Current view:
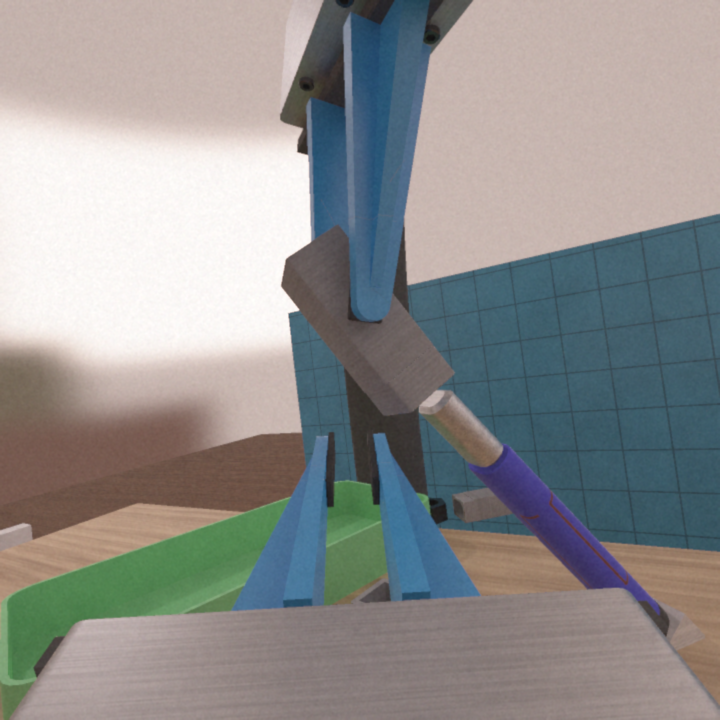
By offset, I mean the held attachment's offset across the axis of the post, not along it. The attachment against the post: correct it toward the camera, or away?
away
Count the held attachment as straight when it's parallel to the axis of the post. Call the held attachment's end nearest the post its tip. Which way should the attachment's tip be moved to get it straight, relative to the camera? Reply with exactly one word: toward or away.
away
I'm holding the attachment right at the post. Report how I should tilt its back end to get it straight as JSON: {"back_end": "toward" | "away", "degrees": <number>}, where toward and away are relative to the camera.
{"back_end": "toward", "degrees": 8}
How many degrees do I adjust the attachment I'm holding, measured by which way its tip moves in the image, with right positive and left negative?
6°
